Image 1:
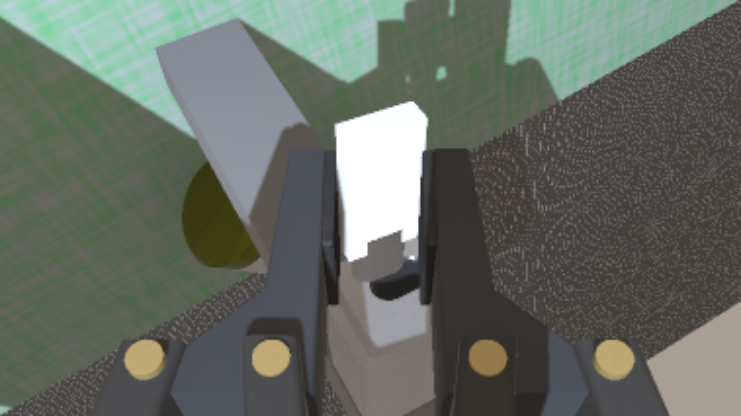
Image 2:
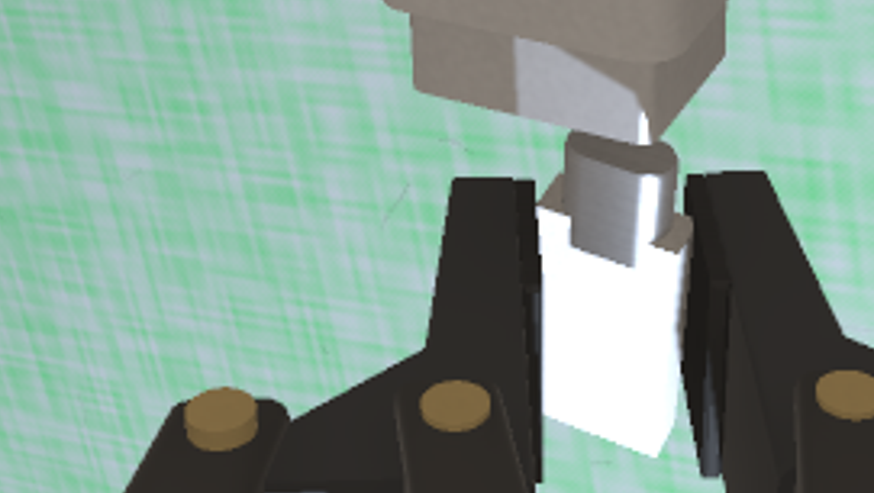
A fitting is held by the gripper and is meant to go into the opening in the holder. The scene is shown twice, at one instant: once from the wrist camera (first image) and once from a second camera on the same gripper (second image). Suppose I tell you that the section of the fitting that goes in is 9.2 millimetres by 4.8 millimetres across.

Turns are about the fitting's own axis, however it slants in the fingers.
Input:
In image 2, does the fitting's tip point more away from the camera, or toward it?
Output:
toward
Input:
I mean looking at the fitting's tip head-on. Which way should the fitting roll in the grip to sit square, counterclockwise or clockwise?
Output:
counterclockwise
